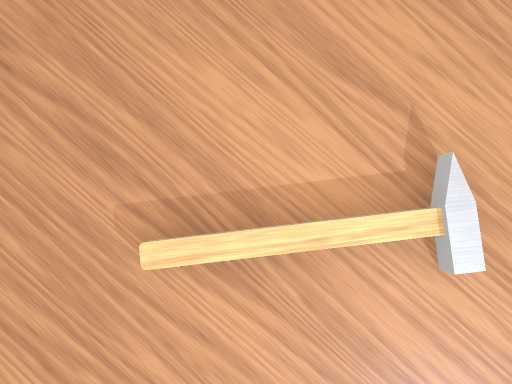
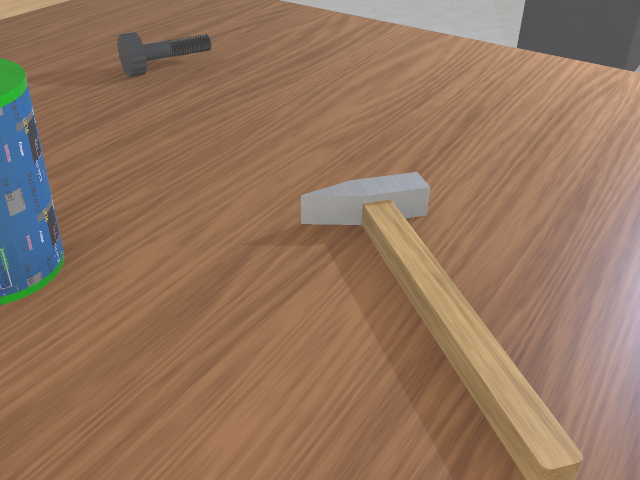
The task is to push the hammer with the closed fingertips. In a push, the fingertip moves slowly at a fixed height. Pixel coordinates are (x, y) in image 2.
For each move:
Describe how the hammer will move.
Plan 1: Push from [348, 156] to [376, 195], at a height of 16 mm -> It slides along with almost no turn.
